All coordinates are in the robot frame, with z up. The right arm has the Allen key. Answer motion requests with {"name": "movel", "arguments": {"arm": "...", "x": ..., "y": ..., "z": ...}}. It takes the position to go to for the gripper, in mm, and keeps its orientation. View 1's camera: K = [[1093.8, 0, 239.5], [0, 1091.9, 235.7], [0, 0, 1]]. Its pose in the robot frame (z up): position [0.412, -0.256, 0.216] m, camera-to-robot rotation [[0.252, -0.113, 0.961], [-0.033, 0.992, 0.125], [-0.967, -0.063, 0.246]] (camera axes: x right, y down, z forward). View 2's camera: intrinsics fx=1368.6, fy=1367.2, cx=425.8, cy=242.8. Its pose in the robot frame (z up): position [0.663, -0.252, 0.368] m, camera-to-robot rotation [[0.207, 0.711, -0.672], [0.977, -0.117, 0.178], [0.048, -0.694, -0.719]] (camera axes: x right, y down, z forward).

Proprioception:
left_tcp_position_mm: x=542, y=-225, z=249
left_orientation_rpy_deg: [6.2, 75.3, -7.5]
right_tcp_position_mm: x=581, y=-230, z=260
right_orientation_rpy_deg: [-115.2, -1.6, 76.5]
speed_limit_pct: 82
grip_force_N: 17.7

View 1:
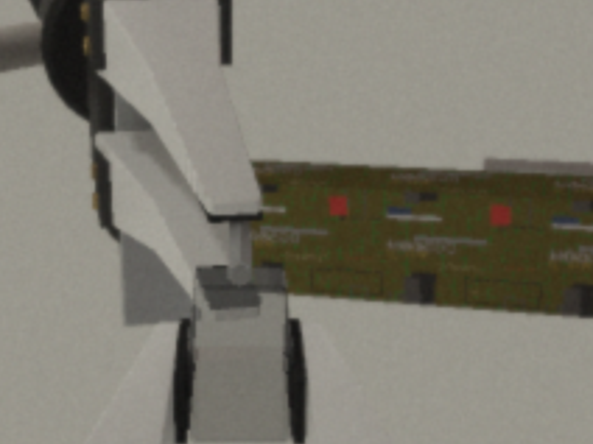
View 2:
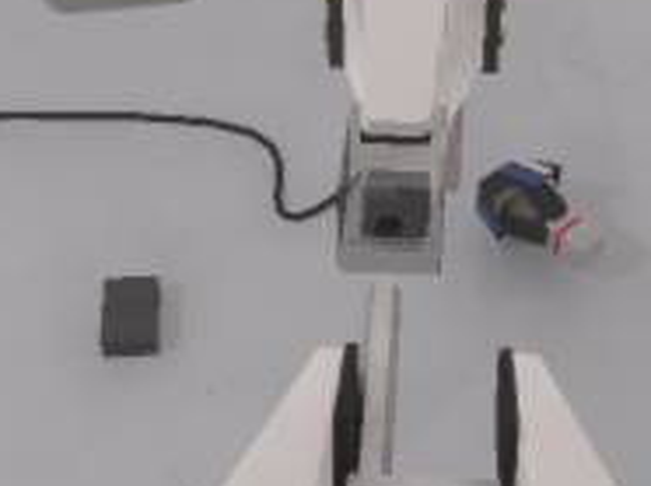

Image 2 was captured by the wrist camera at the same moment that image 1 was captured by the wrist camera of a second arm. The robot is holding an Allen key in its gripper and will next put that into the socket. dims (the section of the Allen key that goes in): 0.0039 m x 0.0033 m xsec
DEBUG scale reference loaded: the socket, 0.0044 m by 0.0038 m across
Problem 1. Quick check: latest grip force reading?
17.7 N

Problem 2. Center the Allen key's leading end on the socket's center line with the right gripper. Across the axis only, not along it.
{"name": "movel", "arguments": {"arm": "right", "x": 581, "y": -230, "z": 260}}
